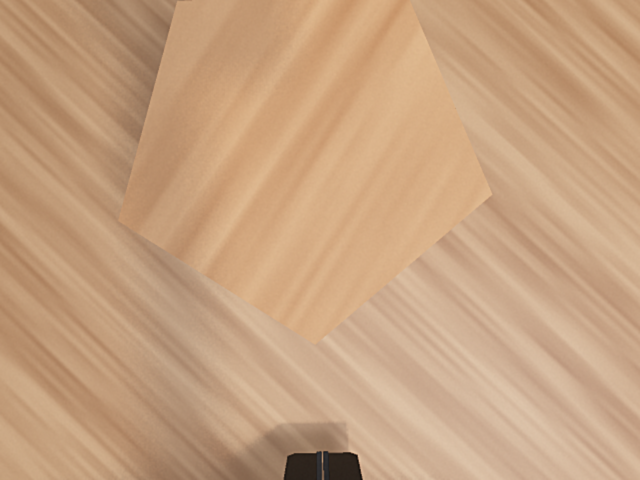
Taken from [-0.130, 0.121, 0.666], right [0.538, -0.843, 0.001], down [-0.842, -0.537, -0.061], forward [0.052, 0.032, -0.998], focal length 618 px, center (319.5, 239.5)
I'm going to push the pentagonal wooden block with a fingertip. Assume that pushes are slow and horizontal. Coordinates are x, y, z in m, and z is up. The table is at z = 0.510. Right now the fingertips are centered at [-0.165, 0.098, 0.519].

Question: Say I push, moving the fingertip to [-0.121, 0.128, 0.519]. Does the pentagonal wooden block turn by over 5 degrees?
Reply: No.

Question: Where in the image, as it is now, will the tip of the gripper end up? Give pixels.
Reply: [315, 229]
